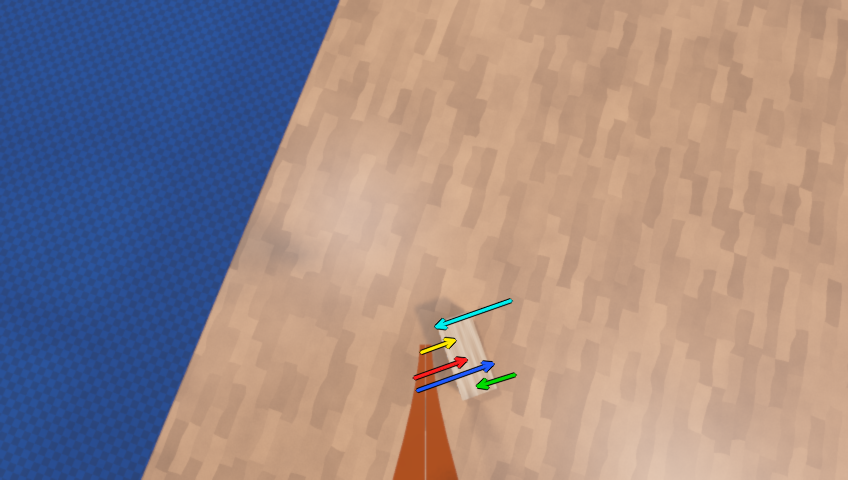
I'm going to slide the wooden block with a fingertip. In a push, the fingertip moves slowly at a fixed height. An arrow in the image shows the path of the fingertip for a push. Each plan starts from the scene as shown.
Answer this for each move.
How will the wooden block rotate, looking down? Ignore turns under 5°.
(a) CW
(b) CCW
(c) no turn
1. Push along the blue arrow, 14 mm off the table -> b
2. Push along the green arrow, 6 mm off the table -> a
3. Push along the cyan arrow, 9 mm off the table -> b
